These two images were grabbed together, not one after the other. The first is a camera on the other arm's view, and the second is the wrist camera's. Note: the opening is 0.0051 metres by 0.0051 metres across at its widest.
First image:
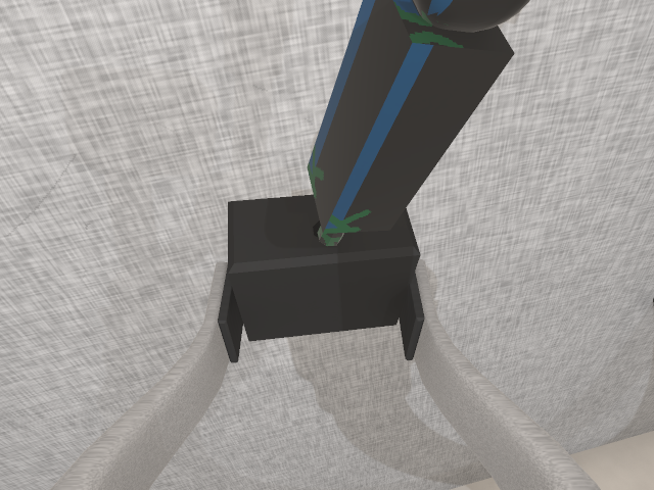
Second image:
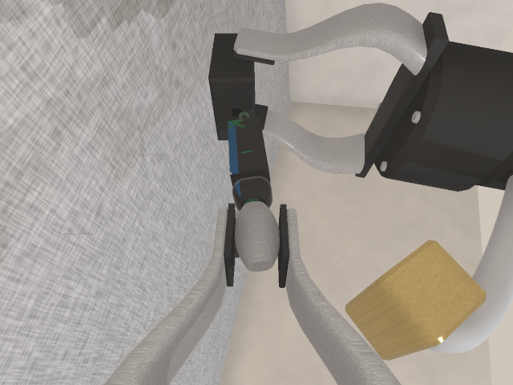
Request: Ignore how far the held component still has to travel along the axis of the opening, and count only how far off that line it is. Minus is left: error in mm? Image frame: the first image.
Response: 0.7 mm
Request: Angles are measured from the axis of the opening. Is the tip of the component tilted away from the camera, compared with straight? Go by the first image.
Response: Yes
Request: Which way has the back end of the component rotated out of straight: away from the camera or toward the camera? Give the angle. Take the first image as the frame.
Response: Toward the camera, 4°
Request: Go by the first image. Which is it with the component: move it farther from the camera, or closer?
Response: Move it farther from the camera, 3.3 mm.
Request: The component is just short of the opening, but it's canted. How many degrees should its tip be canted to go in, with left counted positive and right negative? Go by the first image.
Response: -14°
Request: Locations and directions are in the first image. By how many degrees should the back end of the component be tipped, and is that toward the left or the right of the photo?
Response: 14°, toward the left.
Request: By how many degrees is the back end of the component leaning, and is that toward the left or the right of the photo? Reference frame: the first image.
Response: 14°, toward the right.
